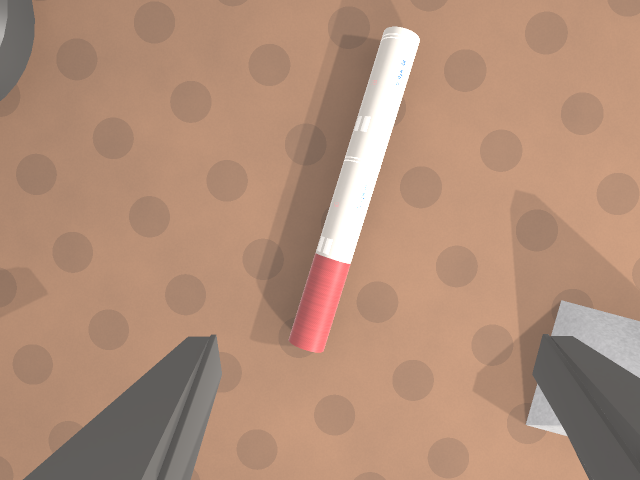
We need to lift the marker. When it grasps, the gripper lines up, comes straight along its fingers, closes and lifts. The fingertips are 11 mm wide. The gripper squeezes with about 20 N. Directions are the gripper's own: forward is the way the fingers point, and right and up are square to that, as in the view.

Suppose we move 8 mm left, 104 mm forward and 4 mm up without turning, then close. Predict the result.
It slips out as the fingers close.

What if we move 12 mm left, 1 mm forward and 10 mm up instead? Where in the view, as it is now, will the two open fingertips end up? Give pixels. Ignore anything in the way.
(154, 312) and (482, 312)

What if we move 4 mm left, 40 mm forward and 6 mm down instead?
(237, 279) and (460, 278)
